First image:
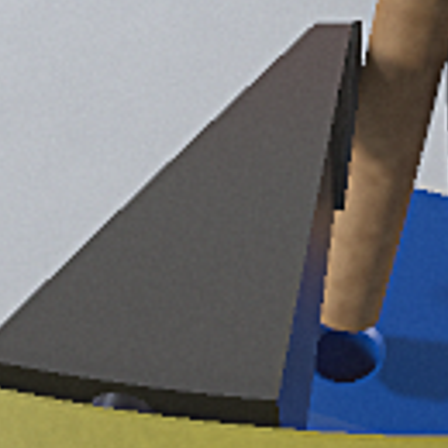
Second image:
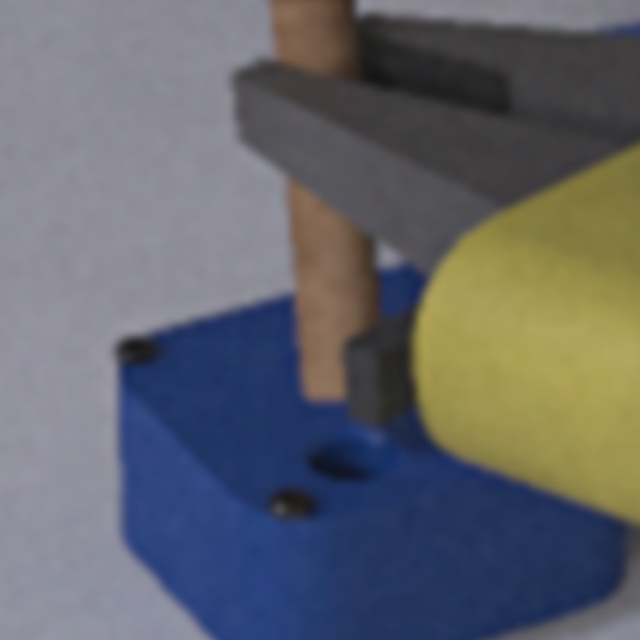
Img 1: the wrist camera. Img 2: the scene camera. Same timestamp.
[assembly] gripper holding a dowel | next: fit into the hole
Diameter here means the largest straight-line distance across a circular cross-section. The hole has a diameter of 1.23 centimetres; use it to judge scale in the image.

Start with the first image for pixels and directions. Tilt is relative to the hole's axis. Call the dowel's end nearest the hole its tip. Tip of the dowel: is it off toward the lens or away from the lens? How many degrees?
Toward the lens, 17°

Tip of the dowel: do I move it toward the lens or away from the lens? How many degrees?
Away from the lens, 17°

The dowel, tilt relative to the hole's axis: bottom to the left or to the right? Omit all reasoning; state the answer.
Left

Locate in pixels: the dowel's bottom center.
(344, 310)

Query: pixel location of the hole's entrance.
(345, 351)

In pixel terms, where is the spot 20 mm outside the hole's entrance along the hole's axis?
(341, 279)

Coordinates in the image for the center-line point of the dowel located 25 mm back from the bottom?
(376, 181)

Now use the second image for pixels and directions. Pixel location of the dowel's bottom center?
(346, 391)

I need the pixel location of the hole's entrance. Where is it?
(355, 454)

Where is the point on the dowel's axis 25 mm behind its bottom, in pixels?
(331, 217)

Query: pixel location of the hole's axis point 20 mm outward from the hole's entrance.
(354, 333)

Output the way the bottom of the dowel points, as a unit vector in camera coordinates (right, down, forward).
[0.07, 0.99, 0.11]

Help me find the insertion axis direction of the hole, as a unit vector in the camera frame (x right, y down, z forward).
[-0.04, 0.89, 0.45]

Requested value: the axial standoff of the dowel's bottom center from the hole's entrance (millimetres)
10

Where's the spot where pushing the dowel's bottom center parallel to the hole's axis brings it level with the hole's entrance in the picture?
(347, 450)

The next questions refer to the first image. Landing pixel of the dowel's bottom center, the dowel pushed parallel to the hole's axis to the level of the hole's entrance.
(345, 343)

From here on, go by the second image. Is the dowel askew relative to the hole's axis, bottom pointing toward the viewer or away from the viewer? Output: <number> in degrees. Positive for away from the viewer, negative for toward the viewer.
-21

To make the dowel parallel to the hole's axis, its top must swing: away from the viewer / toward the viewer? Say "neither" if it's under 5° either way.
Toward
